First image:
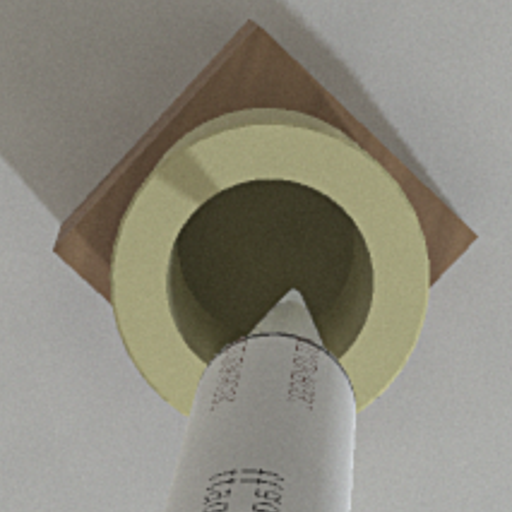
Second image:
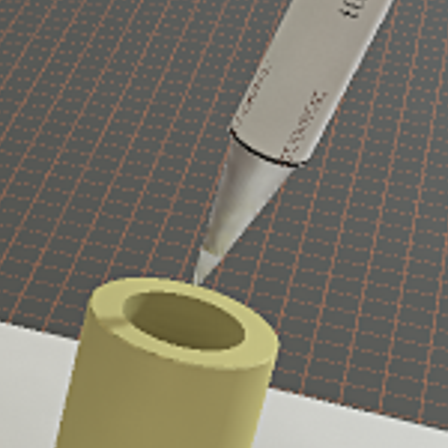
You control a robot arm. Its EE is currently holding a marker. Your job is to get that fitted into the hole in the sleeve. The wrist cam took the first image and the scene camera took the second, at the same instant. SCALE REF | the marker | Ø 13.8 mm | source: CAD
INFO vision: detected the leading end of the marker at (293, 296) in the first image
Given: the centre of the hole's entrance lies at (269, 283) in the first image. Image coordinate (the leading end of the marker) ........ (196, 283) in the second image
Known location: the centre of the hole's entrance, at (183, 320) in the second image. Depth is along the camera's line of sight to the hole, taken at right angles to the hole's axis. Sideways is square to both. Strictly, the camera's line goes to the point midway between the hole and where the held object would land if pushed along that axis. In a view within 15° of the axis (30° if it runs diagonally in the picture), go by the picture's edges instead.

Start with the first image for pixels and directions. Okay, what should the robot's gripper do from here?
Tilt the marker's tail end 4.3 degrees right and 11.1 degrees up in the image, pivoting on its leading end. Then slide it straight in.
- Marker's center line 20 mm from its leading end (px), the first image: (282, 366)
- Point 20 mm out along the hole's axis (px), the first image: (272, 309)
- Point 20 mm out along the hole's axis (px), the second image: (208, 219)
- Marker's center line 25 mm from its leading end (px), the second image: (255, 168)
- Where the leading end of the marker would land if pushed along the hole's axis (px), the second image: (187, 316)
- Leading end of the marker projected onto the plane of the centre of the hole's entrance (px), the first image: (292, 288)
